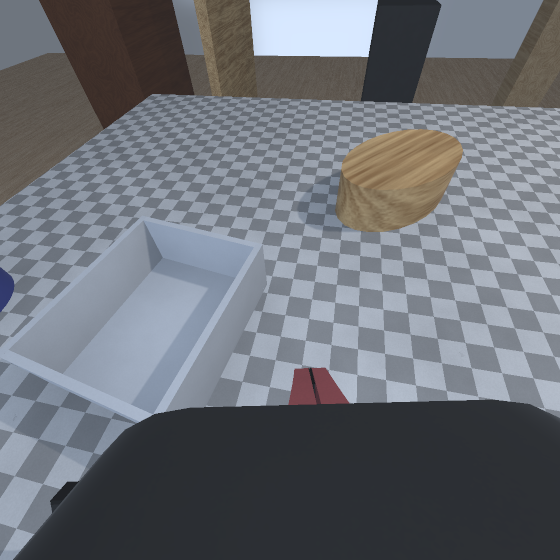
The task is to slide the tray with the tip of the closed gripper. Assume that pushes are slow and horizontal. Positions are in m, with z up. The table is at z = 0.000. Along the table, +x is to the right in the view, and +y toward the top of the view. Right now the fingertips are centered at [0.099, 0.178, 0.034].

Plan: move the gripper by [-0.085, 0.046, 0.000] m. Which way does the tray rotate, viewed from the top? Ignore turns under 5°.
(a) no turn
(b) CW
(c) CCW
a

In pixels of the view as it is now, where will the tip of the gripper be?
[149, 297]

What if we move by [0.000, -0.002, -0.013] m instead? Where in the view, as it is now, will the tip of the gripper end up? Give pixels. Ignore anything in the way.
[308, 393]

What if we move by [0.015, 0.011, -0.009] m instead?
[337, 361]

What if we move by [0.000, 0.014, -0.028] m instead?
[305, 370]

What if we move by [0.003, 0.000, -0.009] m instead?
[315, 385]

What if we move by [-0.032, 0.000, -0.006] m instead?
[239, 383]

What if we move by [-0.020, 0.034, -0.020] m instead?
[269, 331]

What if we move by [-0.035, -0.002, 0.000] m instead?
[230, 384]
